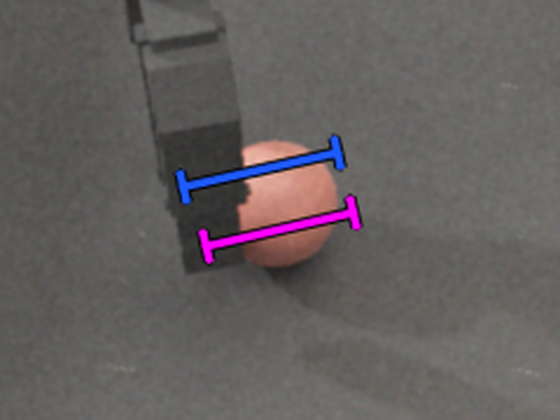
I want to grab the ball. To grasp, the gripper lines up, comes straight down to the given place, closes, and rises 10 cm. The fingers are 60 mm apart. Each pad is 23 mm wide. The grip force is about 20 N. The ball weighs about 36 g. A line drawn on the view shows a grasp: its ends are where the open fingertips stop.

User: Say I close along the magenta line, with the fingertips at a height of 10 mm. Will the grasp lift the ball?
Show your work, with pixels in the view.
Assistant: Open fingertips: [206, 246] and [353, 212]
Way in: clear.
The fingers overlap it by 38 mm from their tips.
Width at the pads: 48 mm
Once gripped, the pads press on it head-on.
Weight: about 36 g
Center of mass: [275, 203], 2 mm horizontally from the middle of where it's gripped
The pads can hold that.
Answer: Yes.
